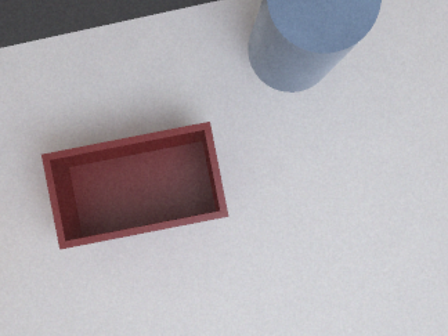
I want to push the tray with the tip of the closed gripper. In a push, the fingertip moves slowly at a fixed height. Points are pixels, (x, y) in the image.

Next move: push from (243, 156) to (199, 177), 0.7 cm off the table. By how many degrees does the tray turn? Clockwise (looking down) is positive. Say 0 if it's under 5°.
0
